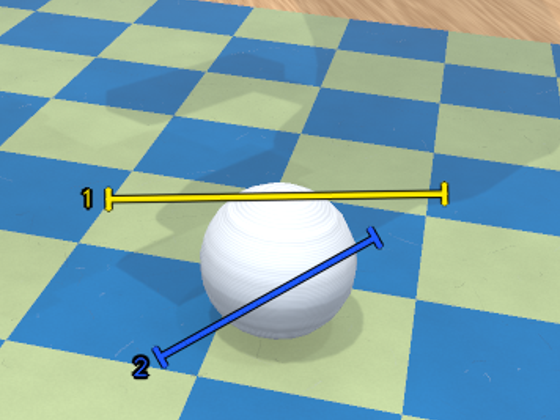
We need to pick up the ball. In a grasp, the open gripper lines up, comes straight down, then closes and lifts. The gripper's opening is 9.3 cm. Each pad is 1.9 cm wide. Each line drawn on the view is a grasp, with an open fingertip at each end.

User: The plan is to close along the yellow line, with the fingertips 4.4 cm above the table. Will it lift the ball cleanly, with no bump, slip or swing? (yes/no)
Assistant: no
